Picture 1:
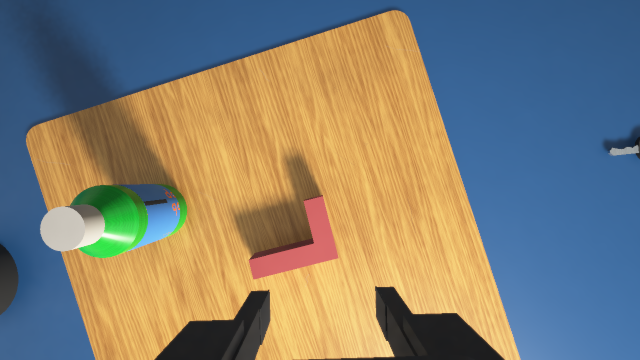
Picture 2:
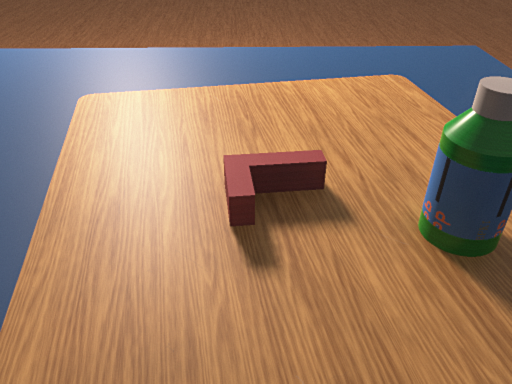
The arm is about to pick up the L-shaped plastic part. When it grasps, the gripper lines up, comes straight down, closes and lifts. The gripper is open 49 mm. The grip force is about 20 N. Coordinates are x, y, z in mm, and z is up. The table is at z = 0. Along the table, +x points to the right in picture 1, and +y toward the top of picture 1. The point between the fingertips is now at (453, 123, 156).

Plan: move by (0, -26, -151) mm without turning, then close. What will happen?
A finger hits the L-shaped plastic part on the way in.
